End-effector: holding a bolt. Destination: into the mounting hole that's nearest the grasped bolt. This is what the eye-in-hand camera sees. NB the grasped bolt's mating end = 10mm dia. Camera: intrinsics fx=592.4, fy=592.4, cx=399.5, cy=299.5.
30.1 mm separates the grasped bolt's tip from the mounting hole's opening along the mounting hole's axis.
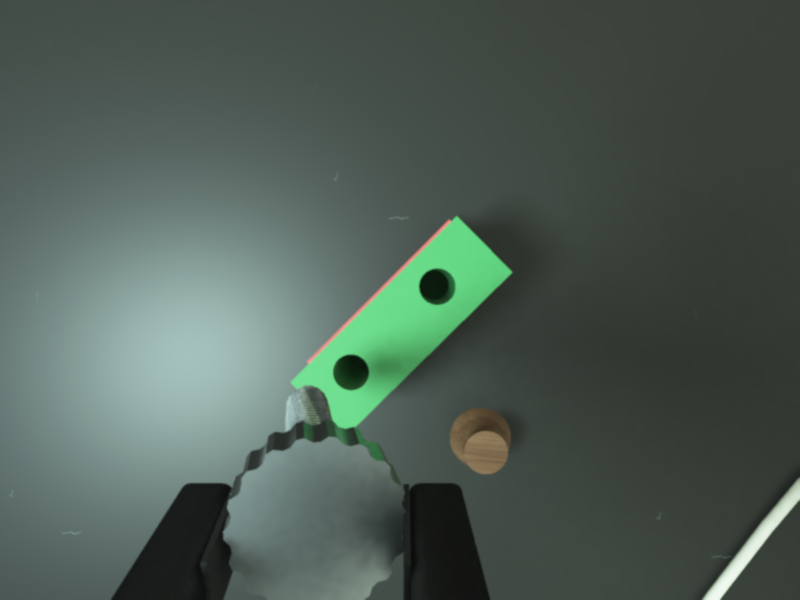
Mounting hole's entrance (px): [350, 372]
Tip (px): [307, 405]
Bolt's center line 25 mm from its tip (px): [310, 437]
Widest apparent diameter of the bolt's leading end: 41 px
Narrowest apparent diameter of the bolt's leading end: 39 px
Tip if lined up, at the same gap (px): [336, 392]
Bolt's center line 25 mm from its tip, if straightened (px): [283, 433]
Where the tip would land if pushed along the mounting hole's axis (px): [327, 382]
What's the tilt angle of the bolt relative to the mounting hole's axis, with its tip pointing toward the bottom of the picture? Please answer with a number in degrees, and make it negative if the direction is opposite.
-2
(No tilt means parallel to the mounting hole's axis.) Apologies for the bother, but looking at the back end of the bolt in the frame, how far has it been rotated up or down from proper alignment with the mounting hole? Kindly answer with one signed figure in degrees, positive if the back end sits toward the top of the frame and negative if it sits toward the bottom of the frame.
-2°
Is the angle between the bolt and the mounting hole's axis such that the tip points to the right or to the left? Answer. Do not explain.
Left
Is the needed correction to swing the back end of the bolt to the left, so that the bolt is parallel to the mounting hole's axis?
Yes
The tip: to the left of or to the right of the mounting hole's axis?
Left
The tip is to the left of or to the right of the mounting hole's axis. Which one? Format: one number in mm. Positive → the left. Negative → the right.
7
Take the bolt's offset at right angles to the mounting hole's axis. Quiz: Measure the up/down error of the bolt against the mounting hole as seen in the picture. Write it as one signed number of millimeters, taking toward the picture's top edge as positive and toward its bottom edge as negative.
-3 mm
